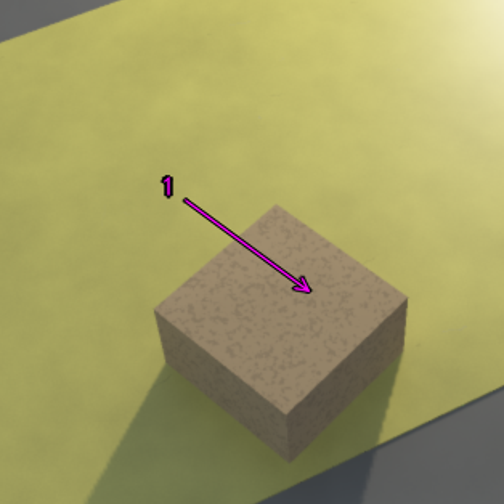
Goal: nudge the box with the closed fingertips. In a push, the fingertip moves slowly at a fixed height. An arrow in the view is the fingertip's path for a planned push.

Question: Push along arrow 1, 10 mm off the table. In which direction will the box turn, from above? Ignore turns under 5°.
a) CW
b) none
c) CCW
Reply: a
